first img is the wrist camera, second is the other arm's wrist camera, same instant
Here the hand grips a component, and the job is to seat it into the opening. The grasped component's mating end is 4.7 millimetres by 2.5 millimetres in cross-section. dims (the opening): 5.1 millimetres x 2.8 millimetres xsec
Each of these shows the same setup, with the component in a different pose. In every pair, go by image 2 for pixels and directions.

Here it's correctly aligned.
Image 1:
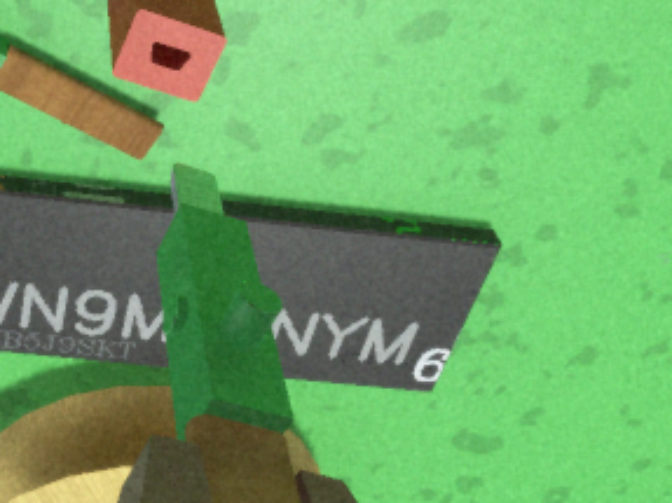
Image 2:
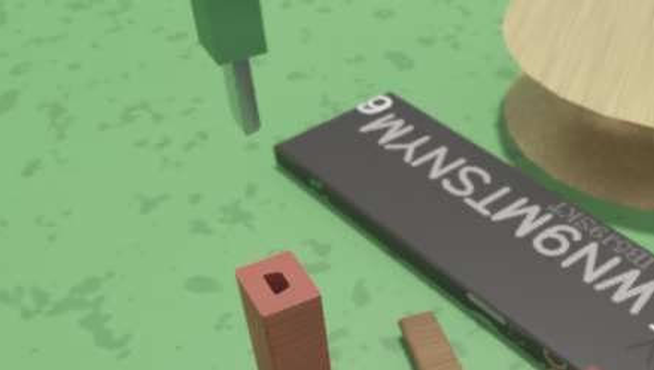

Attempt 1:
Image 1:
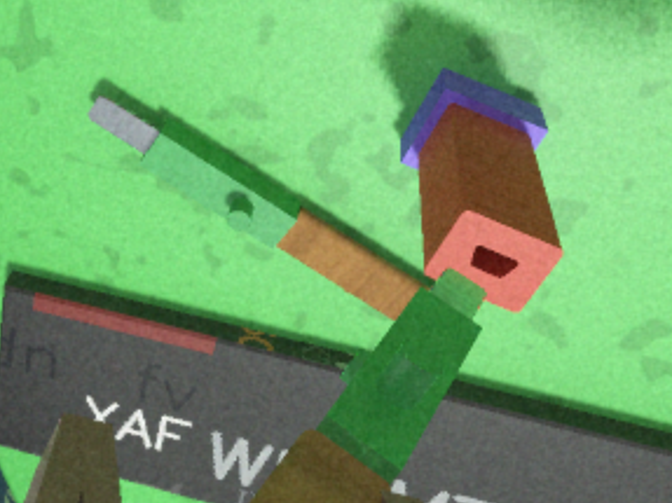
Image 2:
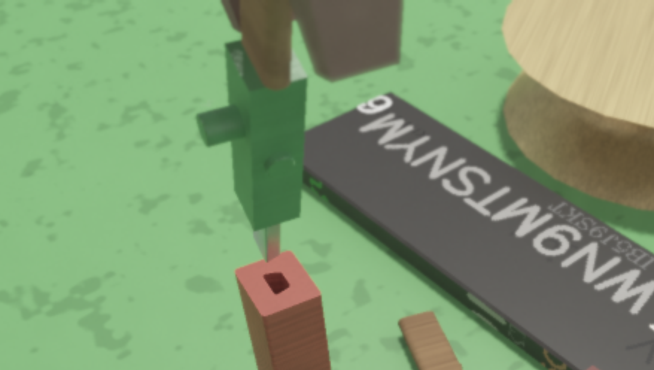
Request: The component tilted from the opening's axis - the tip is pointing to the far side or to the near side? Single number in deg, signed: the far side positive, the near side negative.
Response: +18.8

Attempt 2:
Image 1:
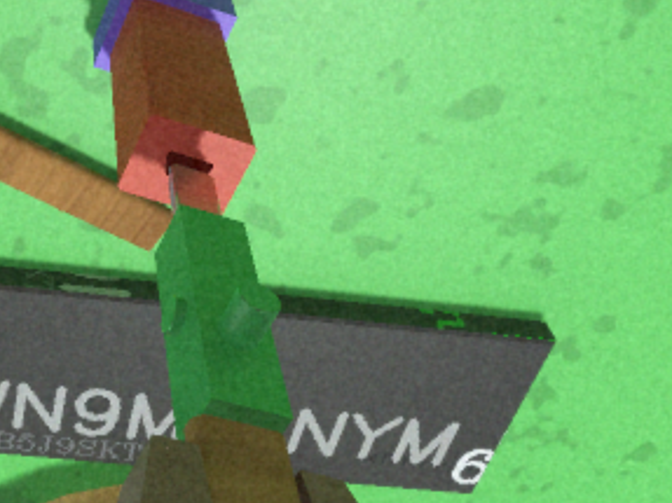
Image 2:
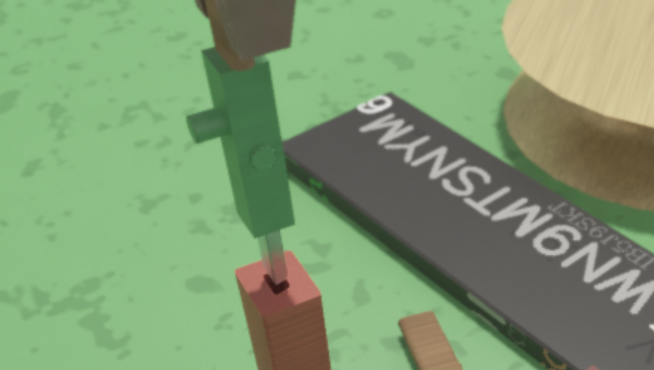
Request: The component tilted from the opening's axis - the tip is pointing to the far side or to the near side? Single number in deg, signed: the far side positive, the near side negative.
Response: -0.1
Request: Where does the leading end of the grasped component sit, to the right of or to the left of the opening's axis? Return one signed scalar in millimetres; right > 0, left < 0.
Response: 0

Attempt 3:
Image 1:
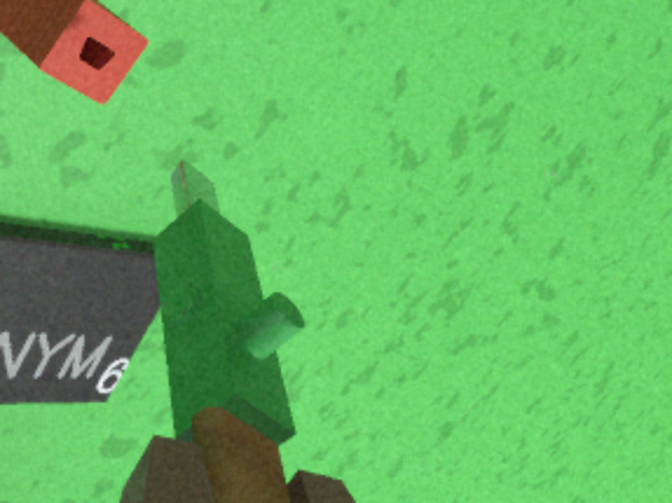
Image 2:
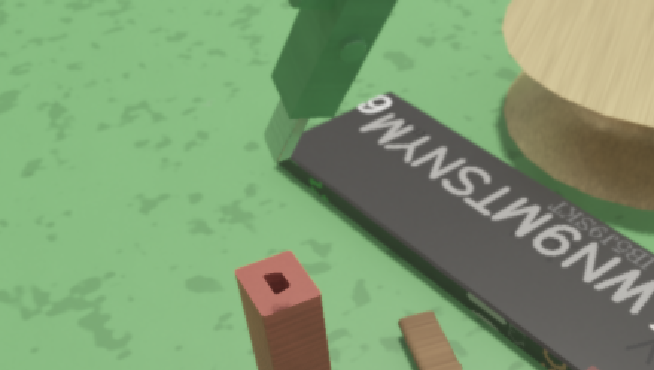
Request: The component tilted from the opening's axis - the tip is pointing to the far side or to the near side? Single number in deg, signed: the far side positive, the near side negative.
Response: +19.9
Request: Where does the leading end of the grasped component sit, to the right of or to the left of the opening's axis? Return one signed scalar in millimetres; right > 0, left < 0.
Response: +3

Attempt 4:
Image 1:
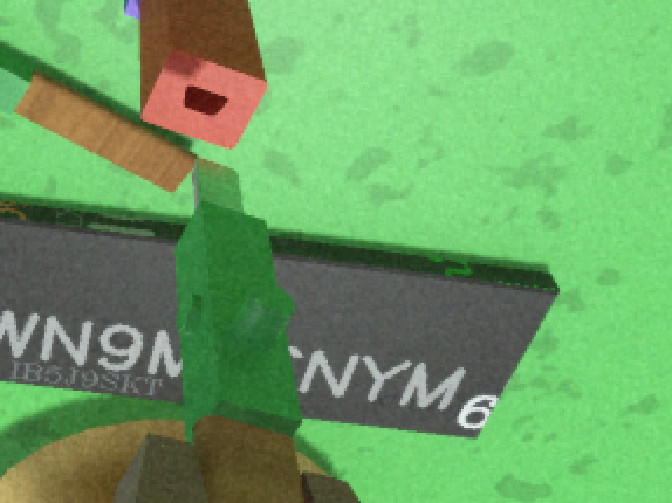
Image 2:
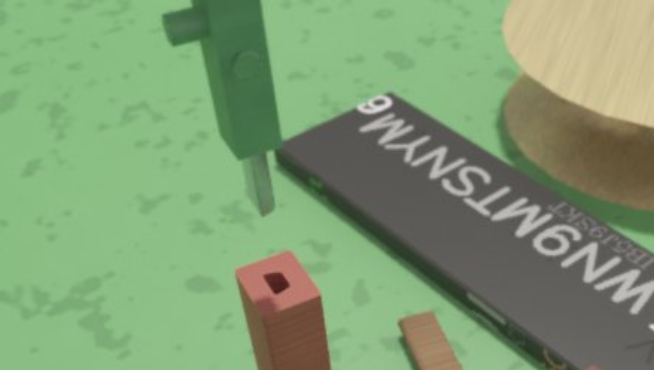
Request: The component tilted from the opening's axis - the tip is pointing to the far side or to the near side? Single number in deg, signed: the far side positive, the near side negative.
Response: +0.1
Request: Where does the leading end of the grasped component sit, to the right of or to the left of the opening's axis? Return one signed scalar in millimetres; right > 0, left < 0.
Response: 0

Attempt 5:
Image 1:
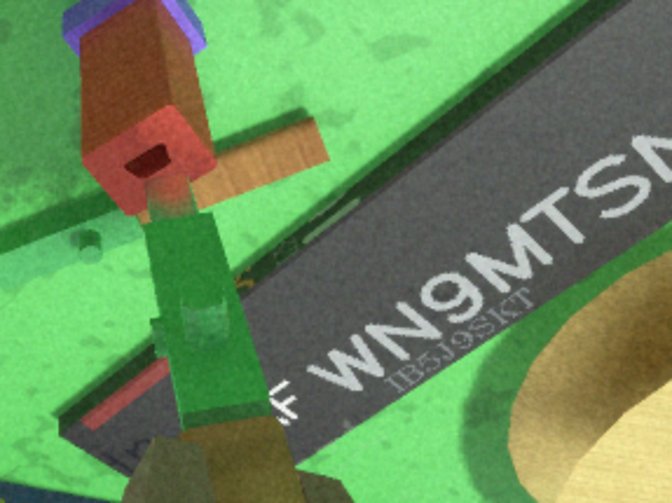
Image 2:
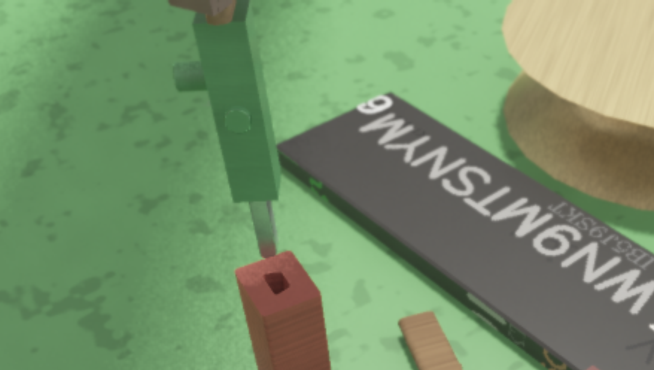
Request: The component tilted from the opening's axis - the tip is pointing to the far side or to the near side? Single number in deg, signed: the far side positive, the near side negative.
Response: -3.6
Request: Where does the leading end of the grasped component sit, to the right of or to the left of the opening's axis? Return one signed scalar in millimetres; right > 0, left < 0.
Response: 0
